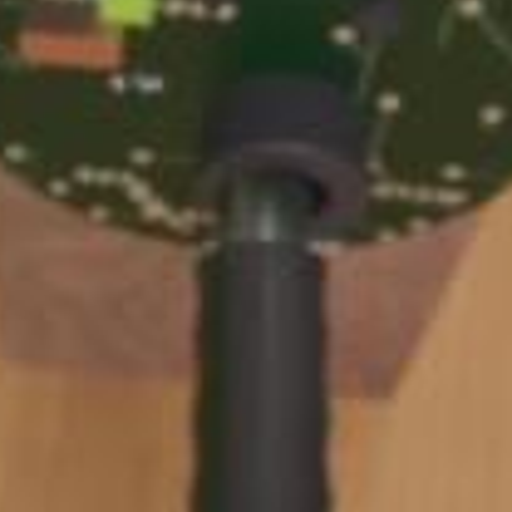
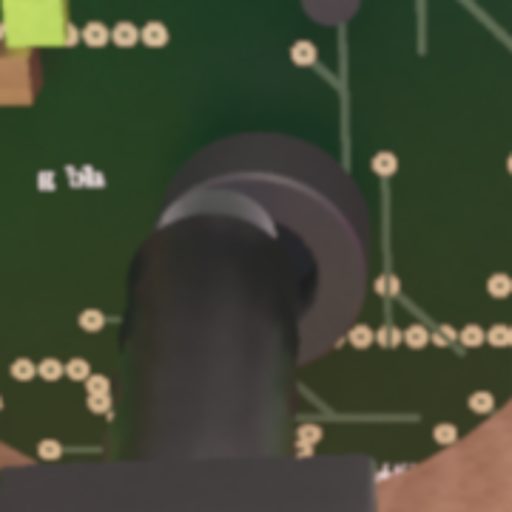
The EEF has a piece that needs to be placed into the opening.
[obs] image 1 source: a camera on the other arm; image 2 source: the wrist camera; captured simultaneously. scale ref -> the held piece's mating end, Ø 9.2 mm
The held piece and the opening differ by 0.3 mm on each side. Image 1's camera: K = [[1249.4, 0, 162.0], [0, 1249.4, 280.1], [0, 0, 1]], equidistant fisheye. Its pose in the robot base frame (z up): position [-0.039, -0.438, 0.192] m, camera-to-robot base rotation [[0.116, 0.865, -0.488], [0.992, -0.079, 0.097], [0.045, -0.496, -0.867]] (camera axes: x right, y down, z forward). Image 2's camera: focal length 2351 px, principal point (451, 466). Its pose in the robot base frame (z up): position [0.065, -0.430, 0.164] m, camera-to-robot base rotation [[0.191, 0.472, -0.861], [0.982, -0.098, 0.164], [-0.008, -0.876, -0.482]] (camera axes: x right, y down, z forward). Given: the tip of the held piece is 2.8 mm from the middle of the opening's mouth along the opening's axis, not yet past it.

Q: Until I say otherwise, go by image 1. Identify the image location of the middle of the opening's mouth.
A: (281, 198)
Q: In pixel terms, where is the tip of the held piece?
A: (261, 194)
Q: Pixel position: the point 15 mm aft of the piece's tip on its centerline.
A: (261, 336)
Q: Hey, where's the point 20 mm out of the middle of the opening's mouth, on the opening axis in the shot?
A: (272, 376)
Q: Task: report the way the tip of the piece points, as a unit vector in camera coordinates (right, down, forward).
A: [0.03, -0.90, 0.43]
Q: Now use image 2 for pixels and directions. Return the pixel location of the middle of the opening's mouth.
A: (255, 277)
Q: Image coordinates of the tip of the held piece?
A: (217, 239)
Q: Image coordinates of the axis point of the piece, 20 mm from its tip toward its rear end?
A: (206, 371)
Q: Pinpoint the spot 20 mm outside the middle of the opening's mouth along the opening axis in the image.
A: (230, 391)
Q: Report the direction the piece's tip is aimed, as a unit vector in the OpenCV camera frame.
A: [-0.05, -0.55, 0.83]
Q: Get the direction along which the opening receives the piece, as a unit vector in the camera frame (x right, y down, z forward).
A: [0.01, -0.48, 0.88]
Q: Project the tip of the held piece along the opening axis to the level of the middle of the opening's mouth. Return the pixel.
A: (220, 225)
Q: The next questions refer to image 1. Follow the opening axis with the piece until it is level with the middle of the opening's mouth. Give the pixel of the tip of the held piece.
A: (262, 171)
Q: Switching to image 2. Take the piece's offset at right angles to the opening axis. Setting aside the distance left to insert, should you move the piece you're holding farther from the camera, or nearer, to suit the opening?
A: Farther
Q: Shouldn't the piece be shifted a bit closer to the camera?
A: No
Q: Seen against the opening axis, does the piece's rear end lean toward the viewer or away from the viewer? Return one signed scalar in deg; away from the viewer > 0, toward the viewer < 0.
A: 3
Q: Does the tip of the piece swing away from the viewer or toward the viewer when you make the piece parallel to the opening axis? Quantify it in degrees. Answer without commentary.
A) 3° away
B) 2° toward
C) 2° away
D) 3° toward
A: A
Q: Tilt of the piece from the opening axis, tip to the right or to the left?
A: left
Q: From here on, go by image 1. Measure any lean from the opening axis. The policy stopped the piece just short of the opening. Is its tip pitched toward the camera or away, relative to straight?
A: Its tip is pitched toward the camera.
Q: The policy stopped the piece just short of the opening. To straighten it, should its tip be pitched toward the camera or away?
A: Its tip should be pitched away from the camera.
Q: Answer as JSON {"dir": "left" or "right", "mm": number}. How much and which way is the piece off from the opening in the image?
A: {"dir": "left", "mm": 2.1}
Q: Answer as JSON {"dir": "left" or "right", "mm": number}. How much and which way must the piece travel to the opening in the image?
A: {"dir": "right", "mm": 2.1}
